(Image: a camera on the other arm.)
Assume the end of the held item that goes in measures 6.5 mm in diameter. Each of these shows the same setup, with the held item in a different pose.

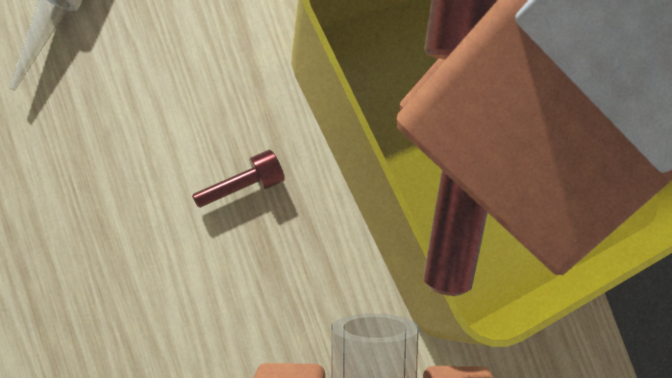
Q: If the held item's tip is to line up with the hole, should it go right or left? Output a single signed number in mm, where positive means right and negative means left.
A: -9.1

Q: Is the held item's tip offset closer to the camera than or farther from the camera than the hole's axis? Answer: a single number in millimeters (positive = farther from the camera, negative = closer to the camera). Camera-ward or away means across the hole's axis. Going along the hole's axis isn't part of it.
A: 4.0

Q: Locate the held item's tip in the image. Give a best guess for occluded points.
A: (446, 287)

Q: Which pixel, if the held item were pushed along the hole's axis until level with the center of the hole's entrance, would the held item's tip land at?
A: (445, 319)

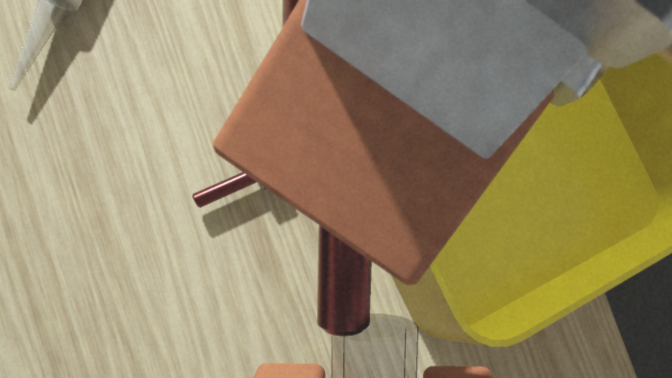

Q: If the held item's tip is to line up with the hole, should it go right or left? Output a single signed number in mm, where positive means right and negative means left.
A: 4.0

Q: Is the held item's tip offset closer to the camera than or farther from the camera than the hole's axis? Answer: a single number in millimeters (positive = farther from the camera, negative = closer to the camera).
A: -1.6

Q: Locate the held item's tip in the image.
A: (343, 329)

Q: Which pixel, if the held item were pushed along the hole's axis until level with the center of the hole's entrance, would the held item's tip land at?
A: (343, 330)

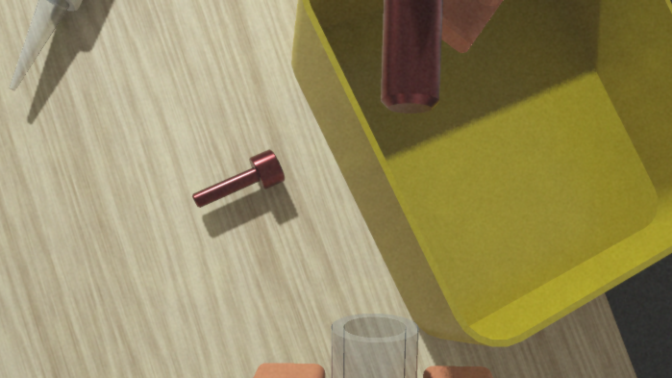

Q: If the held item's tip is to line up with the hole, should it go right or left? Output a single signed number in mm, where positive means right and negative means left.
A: -3.6

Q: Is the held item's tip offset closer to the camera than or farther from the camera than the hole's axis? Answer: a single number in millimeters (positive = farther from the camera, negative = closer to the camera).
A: -3.5

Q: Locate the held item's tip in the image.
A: (409, 108)

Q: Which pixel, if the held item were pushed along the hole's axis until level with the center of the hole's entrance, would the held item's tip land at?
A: (403, 337)

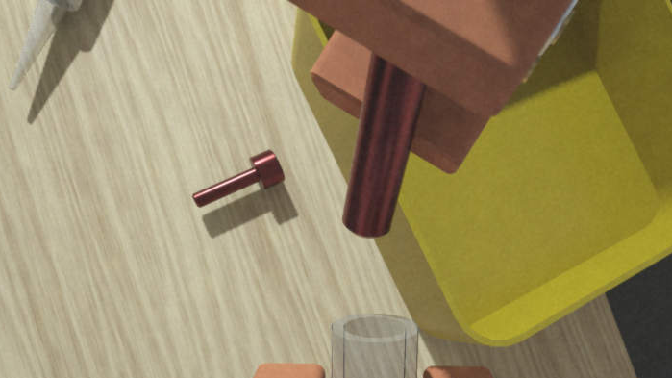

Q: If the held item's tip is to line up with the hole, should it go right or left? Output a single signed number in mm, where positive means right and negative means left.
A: 1.4

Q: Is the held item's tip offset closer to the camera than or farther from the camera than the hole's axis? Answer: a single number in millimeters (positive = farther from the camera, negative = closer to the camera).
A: 3.9

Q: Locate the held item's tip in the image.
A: (365, 227)

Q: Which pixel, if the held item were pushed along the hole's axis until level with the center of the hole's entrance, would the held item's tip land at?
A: (364, 317)

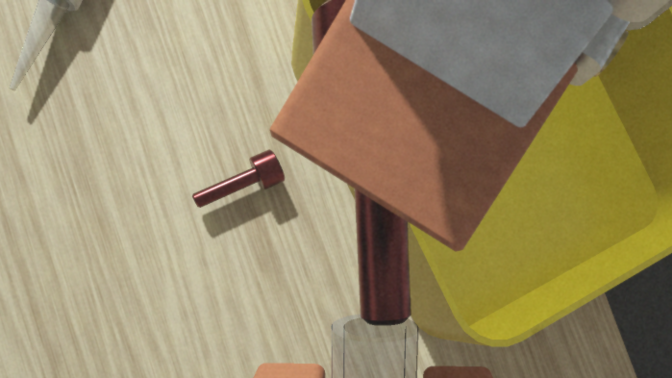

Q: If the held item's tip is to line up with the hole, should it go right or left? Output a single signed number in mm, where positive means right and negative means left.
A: -1.4

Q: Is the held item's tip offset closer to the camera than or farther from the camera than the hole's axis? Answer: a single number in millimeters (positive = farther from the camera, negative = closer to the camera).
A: 0.2

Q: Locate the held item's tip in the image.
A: (386, 321)

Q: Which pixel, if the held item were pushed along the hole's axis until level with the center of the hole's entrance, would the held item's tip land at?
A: (386, 326)

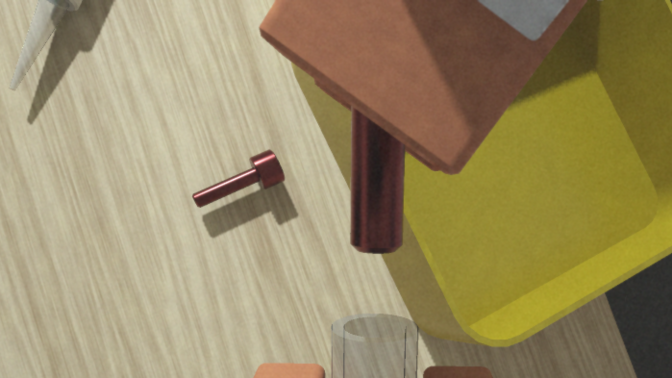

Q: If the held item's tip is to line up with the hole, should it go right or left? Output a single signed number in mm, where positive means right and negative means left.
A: 0.0

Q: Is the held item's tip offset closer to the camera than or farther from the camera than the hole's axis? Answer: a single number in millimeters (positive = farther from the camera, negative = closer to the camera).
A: 0.0

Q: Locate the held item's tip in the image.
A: (376, 250)

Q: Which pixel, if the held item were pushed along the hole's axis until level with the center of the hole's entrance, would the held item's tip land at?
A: (374, 326)

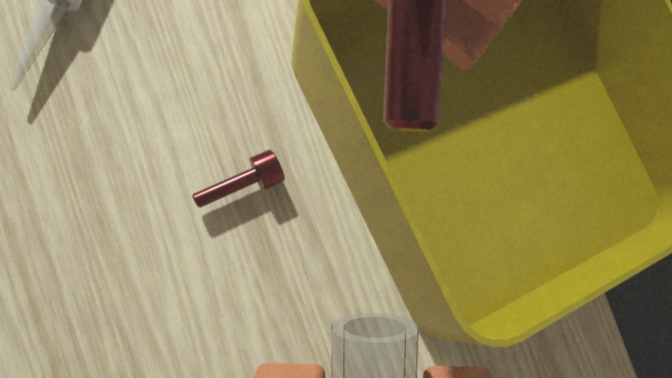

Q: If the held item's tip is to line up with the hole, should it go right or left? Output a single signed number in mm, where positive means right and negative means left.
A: -3.8

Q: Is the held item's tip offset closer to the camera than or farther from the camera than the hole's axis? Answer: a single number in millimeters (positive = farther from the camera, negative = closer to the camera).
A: -1.2

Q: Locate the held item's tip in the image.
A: (410, 130)

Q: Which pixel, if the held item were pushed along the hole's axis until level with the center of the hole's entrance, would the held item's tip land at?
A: (405, 330)

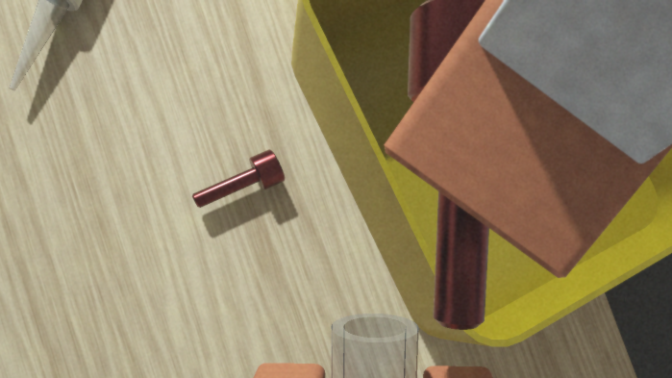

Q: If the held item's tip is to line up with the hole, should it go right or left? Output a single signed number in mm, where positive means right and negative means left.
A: -10.6

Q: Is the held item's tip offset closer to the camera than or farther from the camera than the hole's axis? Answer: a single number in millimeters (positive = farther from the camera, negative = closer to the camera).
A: 1.6

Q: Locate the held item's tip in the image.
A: (458, 324)

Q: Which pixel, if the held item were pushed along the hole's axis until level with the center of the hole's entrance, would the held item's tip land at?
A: (458, 326)
